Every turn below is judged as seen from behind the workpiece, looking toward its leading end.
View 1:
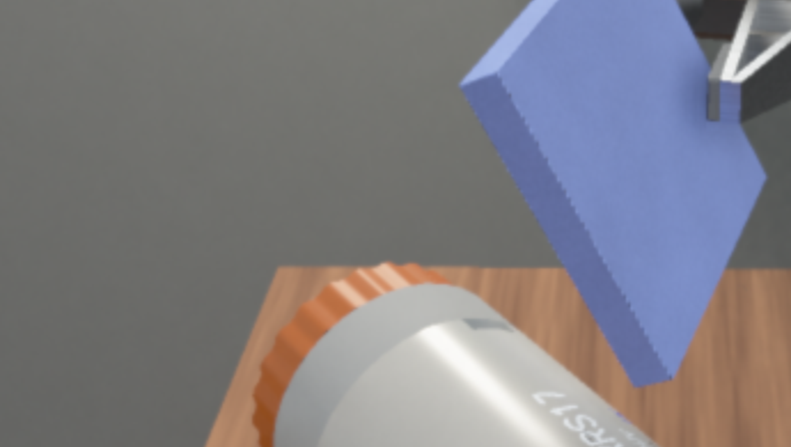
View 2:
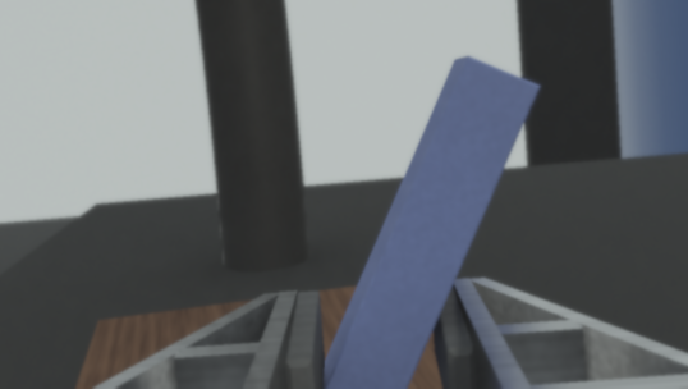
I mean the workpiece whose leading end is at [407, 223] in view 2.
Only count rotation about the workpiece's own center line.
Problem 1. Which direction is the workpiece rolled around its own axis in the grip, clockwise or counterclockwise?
clockwise
